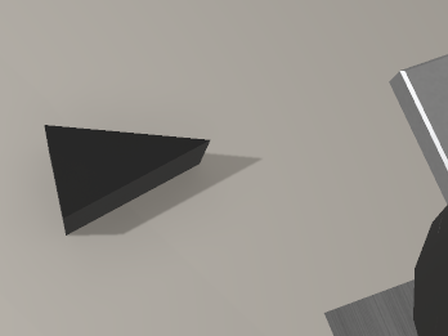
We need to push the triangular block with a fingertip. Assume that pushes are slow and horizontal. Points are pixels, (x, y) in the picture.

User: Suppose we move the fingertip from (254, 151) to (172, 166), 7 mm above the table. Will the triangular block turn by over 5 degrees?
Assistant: No
